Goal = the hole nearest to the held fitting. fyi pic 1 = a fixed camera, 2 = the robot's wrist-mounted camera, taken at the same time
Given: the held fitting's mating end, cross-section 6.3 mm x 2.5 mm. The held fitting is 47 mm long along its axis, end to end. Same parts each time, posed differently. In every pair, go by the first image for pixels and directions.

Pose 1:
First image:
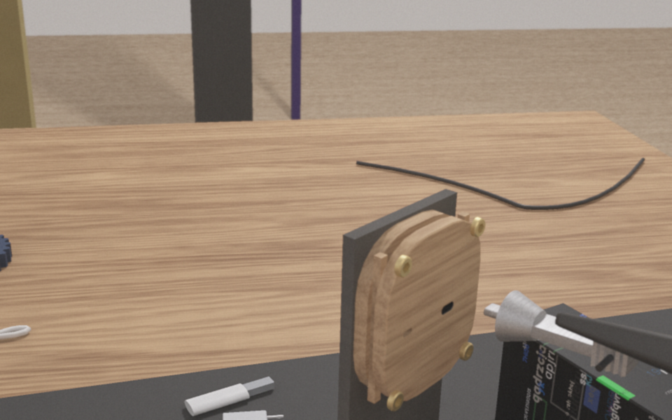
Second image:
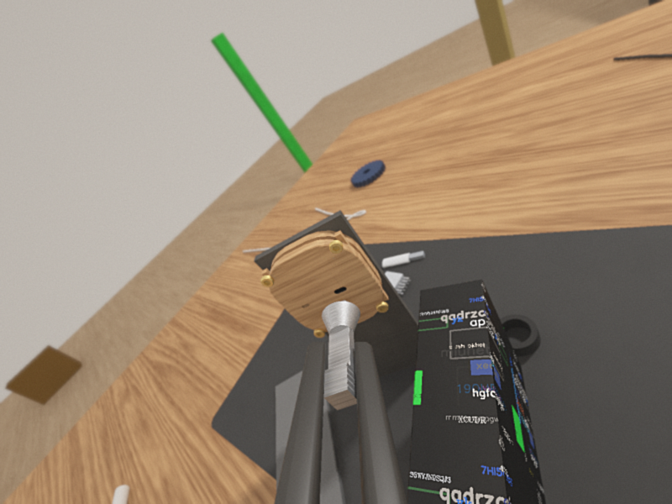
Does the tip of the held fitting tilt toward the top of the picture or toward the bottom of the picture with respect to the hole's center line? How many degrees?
down, 3°
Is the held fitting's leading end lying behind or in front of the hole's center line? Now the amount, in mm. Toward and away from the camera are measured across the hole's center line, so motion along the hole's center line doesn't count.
0.0 mm
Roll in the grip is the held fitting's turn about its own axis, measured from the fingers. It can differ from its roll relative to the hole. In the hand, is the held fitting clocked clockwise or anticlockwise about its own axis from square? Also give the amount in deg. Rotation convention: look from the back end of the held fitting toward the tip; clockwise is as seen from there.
anticlockwise, 31°
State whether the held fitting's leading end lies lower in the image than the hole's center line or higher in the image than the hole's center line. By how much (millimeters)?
higher, 4.5 mm
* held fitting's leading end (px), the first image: (488, 309)

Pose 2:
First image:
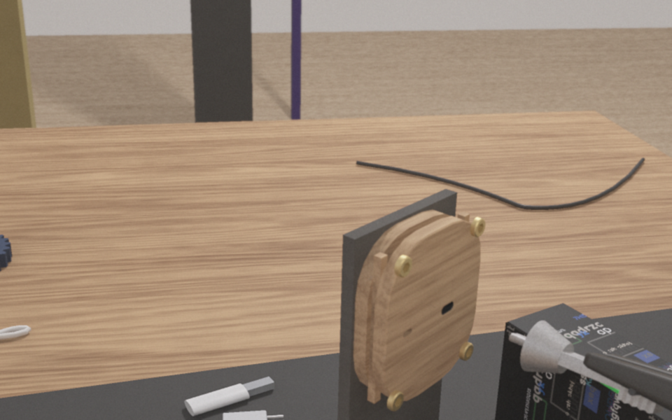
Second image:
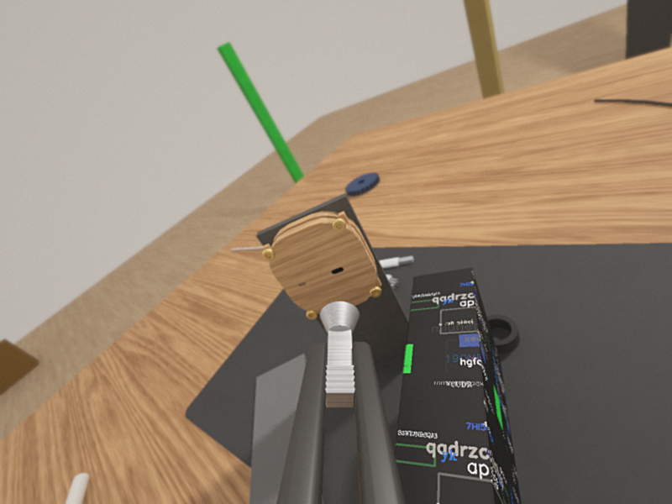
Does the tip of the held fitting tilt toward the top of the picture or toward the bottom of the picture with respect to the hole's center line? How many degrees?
0°
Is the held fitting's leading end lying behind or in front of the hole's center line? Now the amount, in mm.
behind, 1.1 mm
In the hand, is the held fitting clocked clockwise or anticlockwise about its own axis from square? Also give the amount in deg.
0°
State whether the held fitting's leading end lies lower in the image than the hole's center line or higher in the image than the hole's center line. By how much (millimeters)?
lower, 0.6 mm
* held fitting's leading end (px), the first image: (513, 337)

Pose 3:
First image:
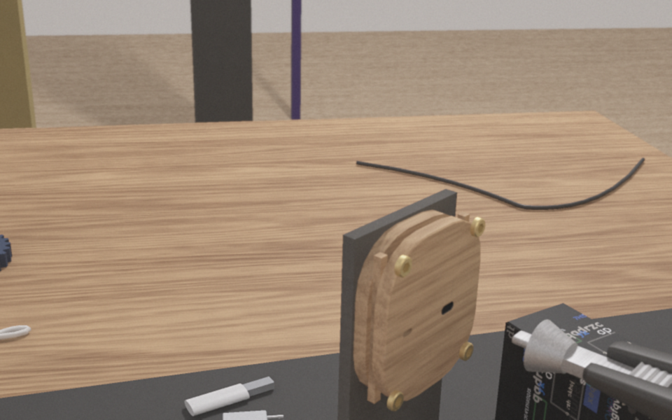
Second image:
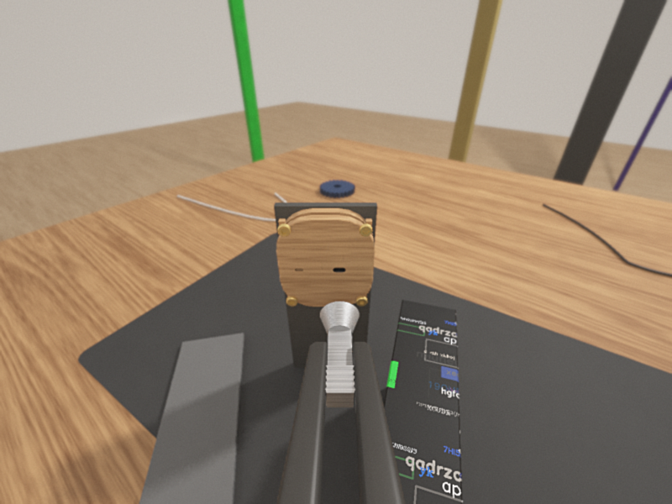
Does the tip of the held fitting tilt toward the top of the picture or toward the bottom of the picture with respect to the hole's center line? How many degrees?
0°
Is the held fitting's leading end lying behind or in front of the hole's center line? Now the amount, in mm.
0.0 mm
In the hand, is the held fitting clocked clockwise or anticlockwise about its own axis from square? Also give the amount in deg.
0°
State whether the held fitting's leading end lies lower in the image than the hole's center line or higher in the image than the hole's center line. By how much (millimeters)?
lower, 0.1 mm
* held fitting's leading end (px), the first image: (516, 336)

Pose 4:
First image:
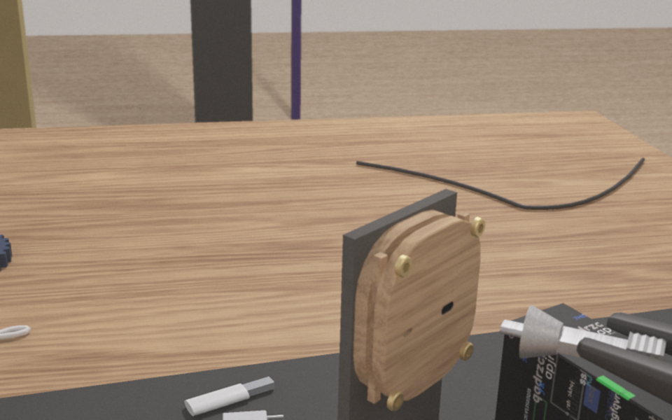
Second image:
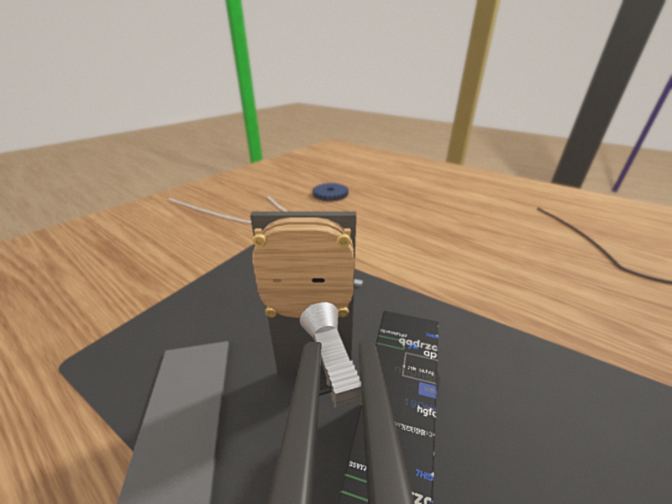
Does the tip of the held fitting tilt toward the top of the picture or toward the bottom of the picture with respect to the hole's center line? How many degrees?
down, 10°
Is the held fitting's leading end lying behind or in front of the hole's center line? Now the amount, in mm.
in front, 1.1 mm
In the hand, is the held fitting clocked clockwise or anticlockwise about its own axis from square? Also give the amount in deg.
0°
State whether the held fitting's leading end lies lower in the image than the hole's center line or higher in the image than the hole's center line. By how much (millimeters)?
higher, 1.2 mm
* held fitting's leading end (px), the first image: (502, 326)
